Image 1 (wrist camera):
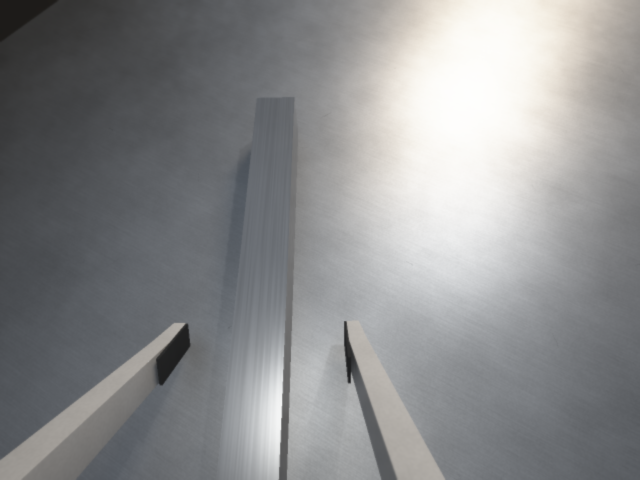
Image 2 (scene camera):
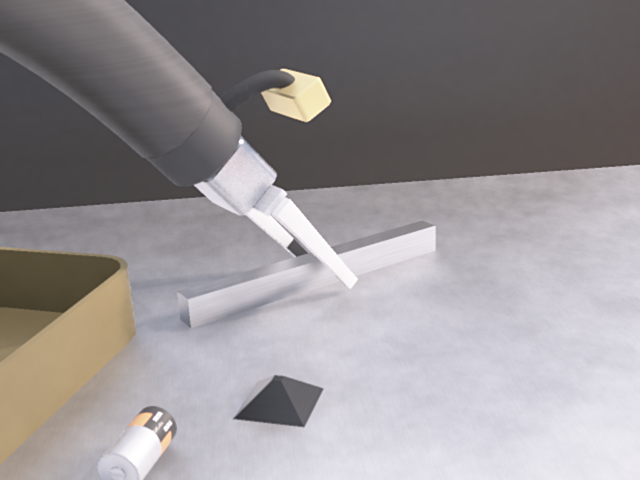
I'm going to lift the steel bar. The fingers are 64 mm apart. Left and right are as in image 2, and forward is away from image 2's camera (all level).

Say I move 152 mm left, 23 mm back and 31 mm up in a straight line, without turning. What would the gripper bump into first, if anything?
The steel bar
